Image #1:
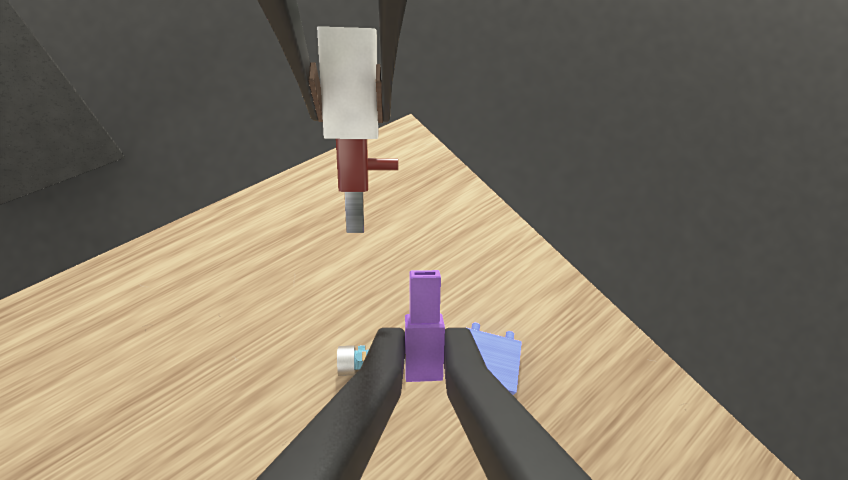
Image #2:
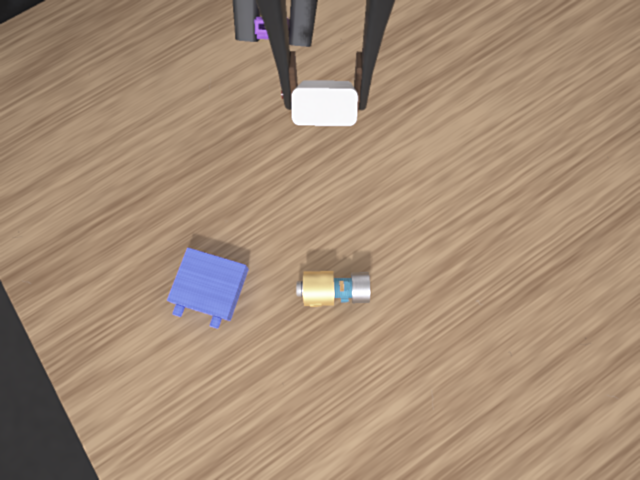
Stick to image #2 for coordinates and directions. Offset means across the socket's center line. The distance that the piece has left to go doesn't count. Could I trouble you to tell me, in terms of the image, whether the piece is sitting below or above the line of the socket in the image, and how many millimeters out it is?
Below, 21 mm
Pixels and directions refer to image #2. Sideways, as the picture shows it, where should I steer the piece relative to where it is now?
Further left
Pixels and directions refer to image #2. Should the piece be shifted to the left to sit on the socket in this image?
Yes
